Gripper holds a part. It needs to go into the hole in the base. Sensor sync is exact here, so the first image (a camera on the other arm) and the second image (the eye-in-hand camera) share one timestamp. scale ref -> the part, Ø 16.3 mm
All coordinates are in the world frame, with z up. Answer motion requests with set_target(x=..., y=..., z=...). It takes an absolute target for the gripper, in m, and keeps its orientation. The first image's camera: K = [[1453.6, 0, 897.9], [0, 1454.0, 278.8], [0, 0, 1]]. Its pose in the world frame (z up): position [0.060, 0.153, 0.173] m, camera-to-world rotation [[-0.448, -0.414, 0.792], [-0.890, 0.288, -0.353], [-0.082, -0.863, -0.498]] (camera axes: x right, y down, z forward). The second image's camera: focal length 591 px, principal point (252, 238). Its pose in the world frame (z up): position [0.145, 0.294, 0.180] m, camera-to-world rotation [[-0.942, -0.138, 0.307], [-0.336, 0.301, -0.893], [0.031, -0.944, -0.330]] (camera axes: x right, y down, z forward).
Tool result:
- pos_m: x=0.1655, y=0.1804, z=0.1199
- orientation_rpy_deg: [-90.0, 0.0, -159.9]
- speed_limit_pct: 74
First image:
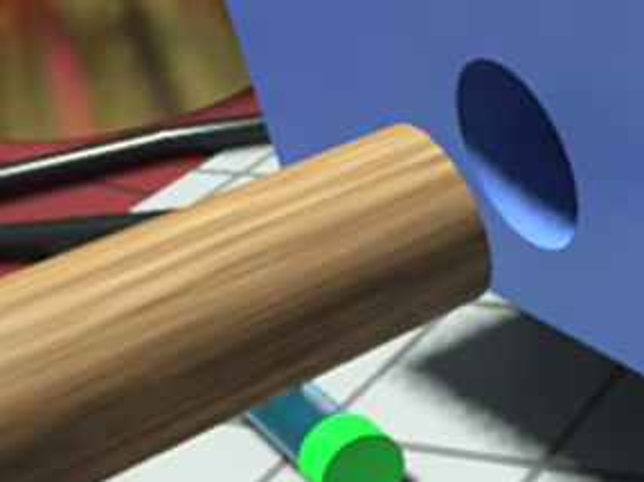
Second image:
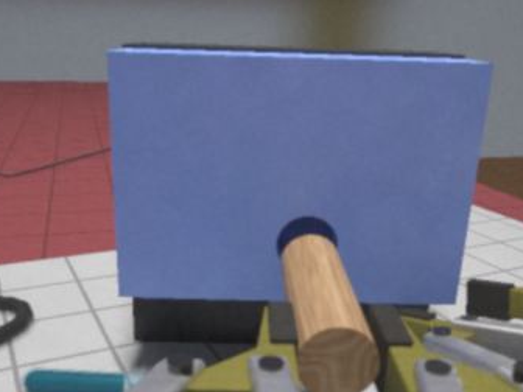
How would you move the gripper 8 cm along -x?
set_target(x=0.0855, y=0.1804, z=0.1199)

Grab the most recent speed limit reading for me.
74%

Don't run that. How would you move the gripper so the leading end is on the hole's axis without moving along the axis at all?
set_target(x=0.1657, y=0.1805, z=0.1218)
